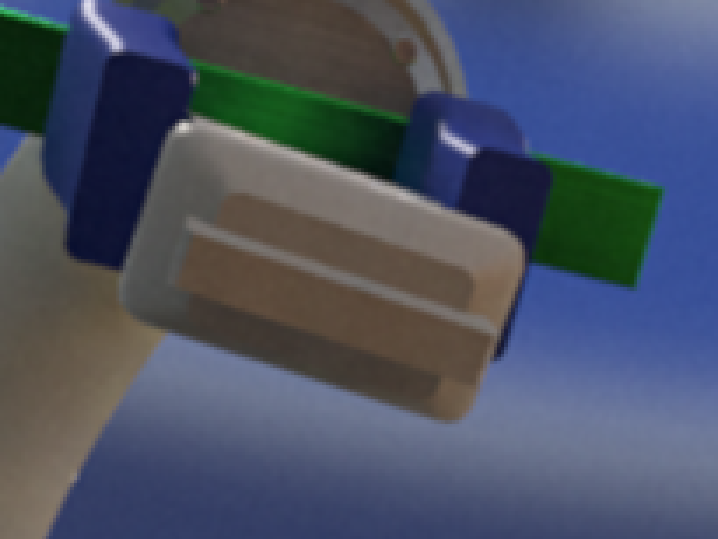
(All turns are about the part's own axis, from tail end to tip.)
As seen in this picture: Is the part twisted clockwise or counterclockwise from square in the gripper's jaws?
Clockwise

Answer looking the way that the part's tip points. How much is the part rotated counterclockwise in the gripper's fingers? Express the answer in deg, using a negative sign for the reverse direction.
5

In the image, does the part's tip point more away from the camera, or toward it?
Toward

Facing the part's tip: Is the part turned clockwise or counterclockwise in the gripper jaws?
Clockwise

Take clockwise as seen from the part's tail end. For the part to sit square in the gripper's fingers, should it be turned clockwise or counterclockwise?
Clockwise
